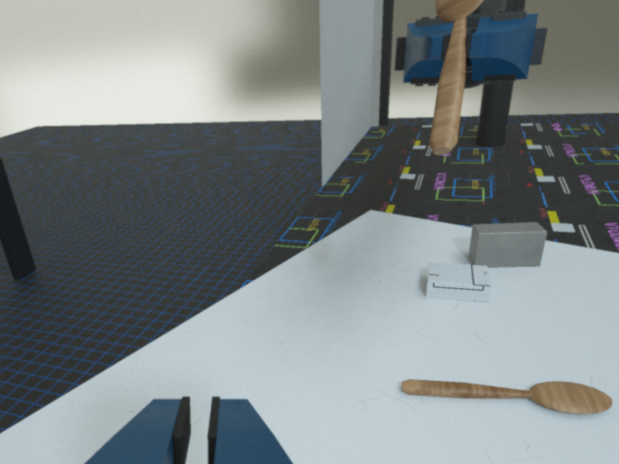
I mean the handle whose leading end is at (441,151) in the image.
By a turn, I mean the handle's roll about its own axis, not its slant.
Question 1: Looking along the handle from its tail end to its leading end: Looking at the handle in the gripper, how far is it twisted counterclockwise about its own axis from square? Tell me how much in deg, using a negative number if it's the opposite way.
-26
